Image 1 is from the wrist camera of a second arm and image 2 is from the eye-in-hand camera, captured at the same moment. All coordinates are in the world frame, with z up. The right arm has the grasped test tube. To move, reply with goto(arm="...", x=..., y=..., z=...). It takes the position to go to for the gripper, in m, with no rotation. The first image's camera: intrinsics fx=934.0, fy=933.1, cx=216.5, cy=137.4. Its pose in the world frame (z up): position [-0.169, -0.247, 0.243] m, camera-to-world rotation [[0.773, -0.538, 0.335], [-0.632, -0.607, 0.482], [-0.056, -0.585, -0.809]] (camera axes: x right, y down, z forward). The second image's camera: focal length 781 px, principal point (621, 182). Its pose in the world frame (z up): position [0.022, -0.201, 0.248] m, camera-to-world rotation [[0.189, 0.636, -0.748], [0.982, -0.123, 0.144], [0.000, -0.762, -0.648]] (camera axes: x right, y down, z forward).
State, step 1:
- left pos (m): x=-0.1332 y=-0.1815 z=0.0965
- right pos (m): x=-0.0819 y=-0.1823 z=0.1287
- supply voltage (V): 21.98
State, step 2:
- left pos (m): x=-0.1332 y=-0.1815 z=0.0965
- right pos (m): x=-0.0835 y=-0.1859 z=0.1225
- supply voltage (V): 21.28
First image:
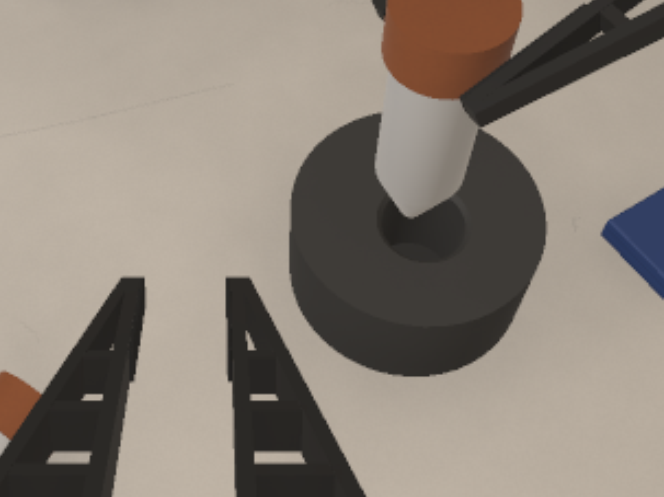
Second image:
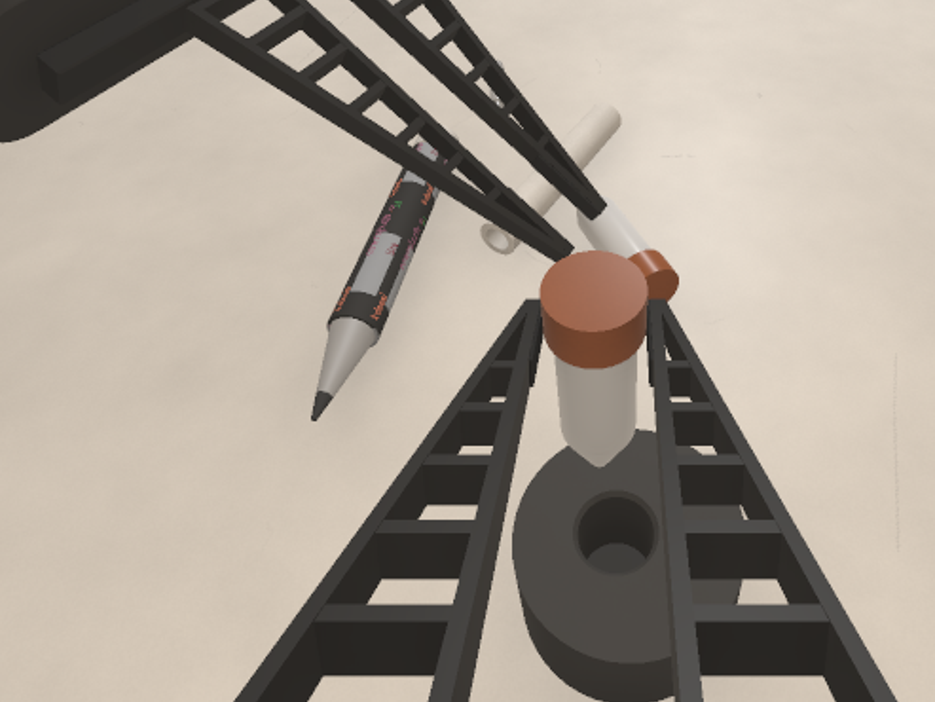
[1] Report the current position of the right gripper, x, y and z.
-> x=-0.0835 y=-0.1859 z=0.1225

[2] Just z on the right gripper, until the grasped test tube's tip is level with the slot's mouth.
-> goto(arm="right", x=-0.0835, y=-0.1859, z=0.1039)
